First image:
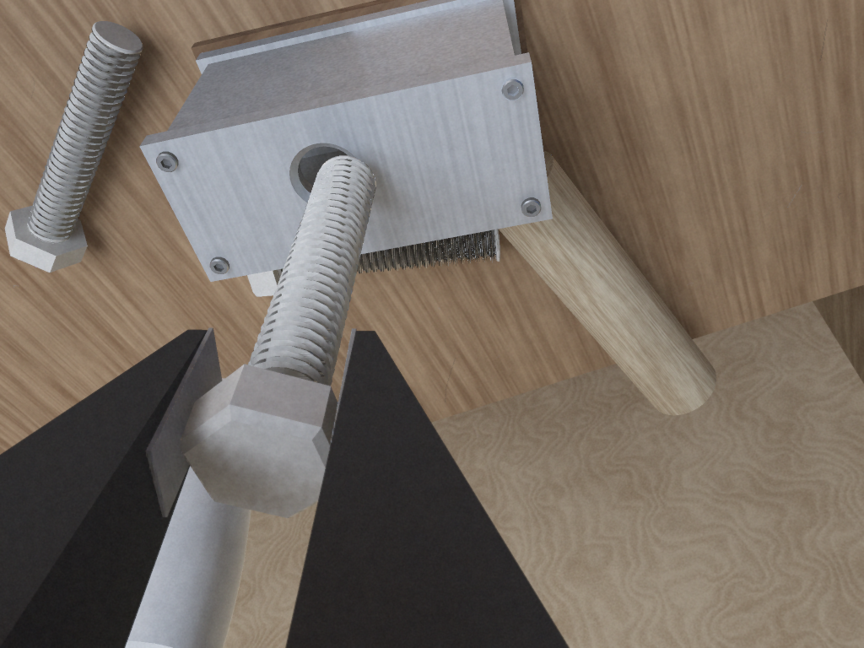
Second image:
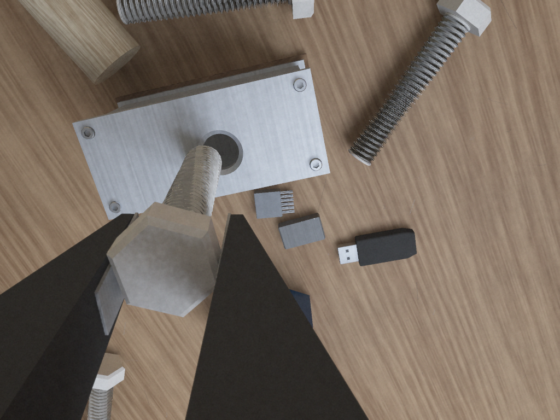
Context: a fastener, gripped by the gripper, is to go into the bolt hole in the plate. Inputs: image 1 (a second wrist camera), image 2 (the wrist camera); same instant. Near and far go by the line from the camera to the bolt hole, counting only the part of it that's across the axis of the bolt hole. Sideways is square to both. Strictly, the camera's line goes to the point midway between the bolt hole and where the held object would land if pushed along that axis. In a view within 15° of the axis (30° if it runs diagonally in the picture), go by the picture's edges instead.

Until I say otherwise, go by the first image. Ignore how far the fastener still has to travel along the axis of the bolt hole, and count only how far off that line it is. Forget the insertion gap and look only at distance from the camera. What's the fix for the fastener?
Move it away from the camera.

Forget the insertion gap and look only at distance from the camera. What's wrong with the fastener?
Too close to the camera.

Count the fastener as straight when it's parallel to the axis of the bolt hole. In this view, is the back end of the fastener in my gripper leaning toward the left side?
Yes

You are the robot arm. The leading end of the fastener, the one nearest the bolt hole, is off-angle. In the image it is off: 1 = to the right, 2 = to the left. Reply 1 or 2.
1
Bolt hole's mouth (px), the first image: [326, 177]
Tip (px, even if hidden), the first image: [347, 181]
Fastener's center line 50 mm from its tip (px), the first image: [312, 297]
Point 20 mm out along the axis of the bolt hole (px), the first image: [318, 216]
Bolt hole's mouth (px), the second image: [220, 153]
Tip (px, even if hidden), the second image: [203, 162]
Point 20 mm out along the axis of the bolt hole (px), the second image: [214, 165]
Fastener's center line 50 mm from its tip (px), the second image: [189, 203]
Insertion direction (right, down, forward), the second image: [0.00, -0.36, 0.93]
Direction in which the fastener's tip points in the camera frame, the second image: [-0.05, -0.37, 0.93]
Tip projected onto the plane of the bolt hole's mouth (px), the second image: [206, 158]
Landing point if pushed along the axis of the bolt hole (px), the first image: [349, 169]
